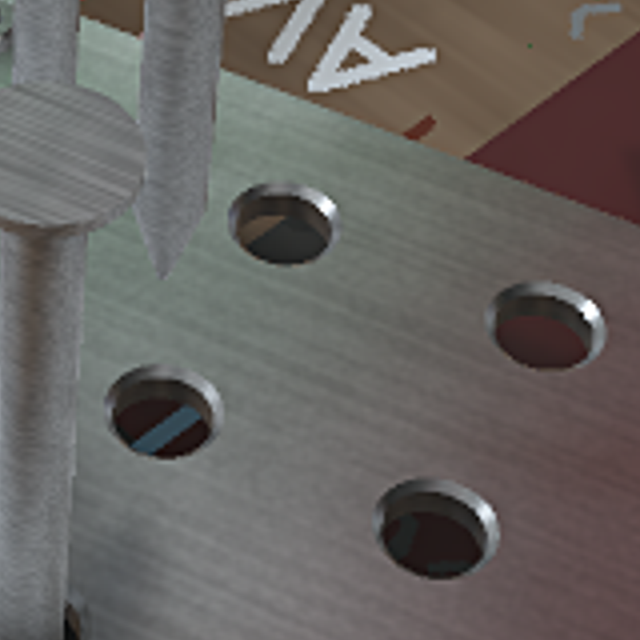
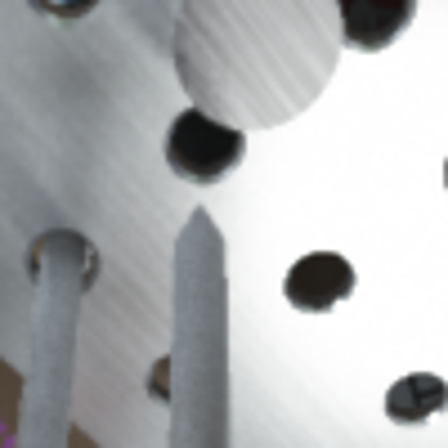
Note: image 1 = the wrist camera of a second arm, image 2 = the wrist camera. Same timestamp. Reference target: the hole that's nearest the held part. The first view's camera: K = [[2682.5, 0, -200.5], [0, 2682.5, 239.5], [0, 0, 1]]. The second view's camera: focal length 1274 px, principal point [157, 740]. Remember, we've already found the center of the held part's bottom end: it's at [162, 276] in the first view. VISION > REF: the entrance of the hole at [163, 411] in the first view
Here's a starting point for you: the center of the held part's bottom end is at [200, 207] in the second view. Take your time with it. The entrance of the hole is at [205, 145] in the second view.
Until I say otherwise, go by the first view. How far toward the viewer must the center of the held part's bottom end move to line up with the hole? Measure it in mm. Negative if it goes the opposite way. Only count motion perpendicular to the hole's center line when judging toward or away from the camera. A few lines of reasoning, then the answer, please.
The first view: tip at [162, 276], hole at [163, 411]
The second view: tip at [200, 207], hole at [205, 145]
Let g be the gap along the axis, d the offset away from the first view's camera, and s the offset to the right in the first view
s ≈ -0.9 mm
In the first view it looks 8.6 mm out along the axis: 0.62 g + 0.79 d = 8.6
In the second view it looks 5.1 mm out along the axis: 0.44 g - 0.78 d + 0.45 s = 5.1
Solving: g = 13.3 mm, d = 0.4 mm
=> 0.4

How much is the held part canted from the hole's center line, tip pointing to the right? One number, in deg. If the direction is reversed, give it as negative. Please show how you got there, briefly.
Tip at [162, 276]
20 mm back along its center line: [181, 54]
If it were straight, that would be at [183, 55]
The difference has a component of 2.2 px to the left
At about 17.14 px/mm, that's 2.2 / 17.14 = 0.1 mm
Its rear end leans asin(0.1 / 20) = 0° that way
=> 0
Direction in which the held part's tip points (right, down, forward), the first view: [0.05, 0.66, 0.75]
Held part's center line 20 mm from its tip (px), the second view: [200, 332]
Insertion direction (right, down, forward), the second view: [0.02, -0.78, 0.63]
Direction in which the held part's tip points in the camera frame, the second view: [0.02, -0.78, 0.63]
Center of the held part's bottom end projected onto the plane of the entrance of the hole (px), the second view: [199, 137]
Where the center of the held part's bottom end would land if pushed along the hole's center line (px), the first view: [150, 403]
